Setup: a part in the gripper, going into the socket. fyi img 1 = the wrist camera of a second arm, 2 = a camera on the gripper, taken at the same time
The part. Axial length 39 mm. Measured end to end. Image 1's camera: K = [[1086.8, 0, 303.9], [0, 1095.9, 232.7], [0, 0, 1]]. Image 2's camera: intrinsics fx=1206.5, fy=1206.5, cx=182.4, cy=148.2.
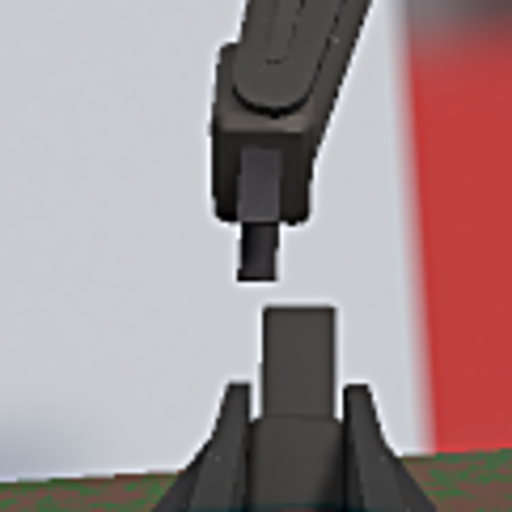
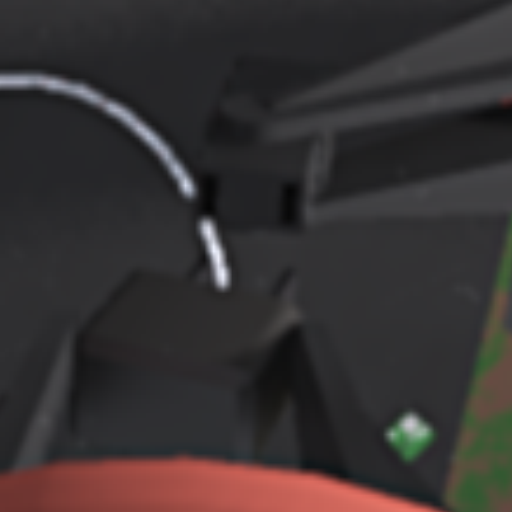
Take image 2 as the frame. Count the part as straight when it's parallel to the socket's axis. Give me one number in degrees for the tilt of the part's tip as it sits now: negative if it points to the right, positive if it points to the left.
-9°

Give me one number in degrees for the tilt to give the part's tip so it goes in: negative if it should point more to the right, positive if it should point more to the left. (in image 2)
+9°

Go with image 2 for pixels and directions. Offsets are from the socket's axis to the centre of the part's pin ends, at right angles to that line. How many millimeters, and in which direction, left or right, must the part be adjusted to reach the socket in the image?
4.1 mm, left

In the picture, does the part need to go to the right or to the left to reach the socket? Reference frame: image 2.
It needs to go to the left.

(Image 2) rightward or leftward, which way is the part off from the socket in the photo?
rightward

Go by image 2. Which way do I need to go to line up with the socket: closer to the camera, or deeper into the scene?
Closer to the camera.
